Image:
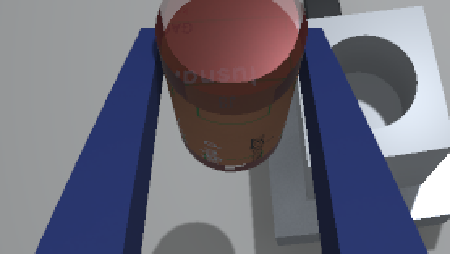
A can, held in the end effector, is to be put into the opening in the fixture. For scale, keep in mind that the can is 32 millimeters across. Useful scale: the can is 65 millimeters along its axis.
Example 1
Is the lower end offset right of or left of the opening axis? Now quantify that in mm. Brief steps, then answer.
Lower end at (231, 123), opening at (367, 80)
Gap along the axis ≈ 5.6 mm
Pushed straight in, it lands at (233, 129)
Its miss has a component of 135.0 px left
Scale that way ≈ 3.13 px/mm
Offset = 135.0 / 3.13 = 43.1 mm
So: Left, 43.1 mm
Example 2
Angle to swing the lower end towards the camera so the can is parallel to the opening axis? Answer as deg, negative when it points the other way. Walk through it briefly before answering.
Lower end at (231, 123)
50 mm back along its center line: (231, 52)
If it were straight, that would be at (206, 54)
The difference has a component of 2.1 px farther from the camera
At about 3.94 px/mm, that's 2.1 / 3.94 = 0.5 mm
Its upper end leans asin(0.5 / 50) = 1° that way, so its lower end points closer to the camera
So: -1
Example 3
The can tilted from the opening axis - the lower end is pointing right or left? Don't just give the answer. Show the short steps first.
Lower end at (231, 123)
50 mm back along its center line: (231, 52)
If it were straight, that would be at (206, 54)
The difference has a component of 25.1 px right
At about 4.32 px/mm, that's 25.1 / 4.32 = 5.8 mm
Its upper end leans asin(5.8 / 50) = 7° that way, so its lower end points left
So: Left
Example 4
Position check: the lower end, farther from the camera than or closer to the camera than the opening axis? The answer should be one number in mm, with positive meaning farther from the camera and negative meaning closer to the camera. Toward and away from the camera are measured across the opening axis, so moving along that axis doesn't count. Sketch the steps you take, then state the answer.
Lower end at (231, 123), opening at (367, 80)
Gap along the axis ≈ 5.6 mm
Pushed straight in, it lands at (233, 129)
Its miss has a component of 46.0 px closer to the camera
Scale that way ≈ 2.93 px/mm
Offset = 46.0 / 2.93 = 15.7 mm
So: -15.7
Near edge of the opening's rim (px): (370, 129)
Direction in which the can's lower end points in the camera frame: [0.00, 0.49, 0.87]
